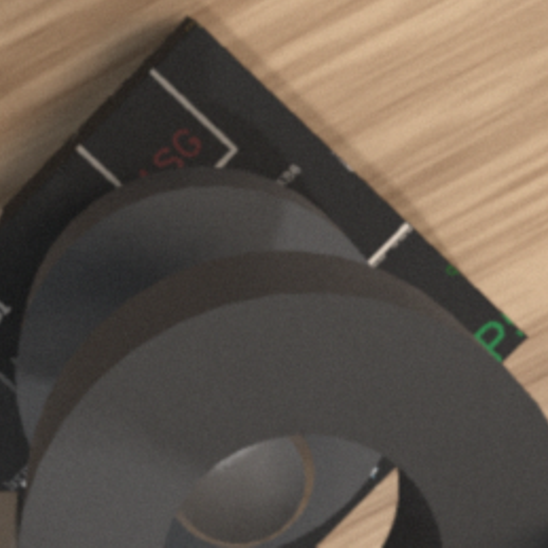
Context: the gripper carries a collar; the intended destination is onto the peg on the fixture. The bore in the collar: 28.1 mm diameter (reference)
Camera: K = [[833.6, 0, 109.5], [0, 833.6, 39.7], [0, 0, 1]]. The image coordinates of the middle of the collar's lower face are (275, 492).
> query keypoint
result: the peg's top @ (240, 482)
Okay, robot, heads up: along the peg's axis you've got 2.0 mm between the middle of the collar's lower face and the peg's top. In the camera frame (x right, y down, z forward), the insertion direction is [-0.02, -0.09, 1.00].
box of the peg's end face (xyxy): [175, 420, 304, 543]
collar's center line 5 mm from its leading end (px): (285, 521)
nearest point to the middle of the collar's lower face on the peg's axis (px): (243, 493)
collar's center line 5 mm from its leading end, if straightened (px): (285, 521)
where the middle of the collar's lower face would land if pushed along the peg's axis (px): (271, 481)
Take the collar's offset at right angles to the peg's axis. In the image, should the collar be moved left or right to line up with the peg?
Left
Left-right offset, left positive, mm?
-3.5 mm
